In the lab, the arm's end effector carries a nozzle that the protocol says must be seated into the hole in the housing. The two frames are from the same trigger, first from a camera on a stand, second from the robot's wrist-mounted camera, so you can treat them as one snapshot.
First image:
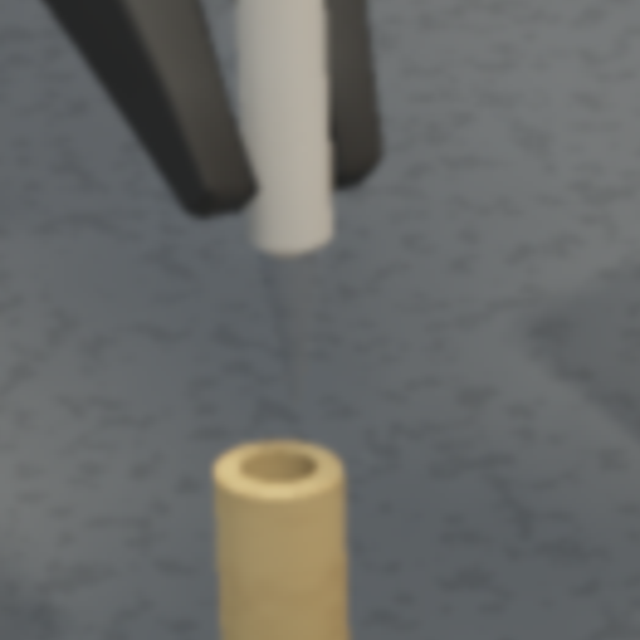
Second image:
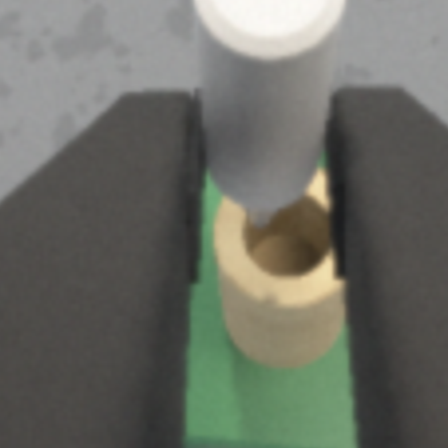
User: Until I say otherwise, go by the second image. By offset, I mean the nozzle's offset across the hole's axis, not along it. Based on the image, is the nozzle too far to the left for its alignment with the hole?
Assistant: Yes
